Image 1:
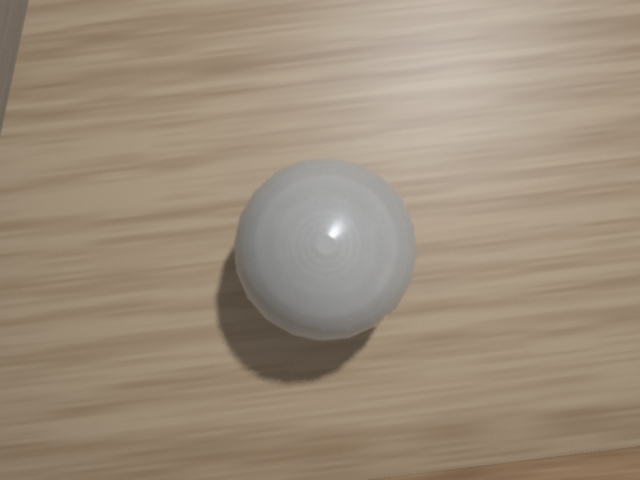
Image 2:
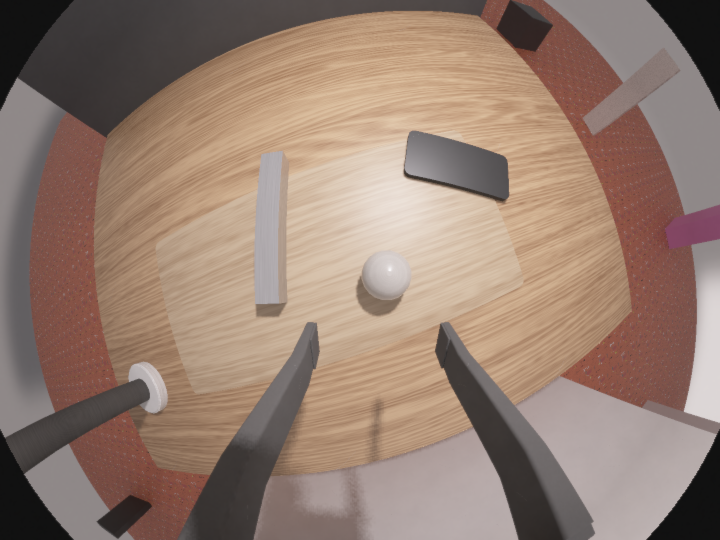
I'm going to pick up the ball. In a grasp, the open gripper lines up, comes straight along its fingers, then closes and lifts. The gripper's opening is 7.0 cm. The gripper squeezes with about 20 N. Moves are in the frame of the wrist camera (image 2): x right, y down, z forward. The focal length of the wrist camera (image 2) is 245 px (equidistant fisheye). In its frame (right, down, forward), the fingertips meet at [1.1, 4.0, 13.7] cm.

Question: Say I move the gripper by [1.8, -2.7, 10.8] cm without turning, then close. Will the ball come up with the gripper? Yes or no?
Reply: No
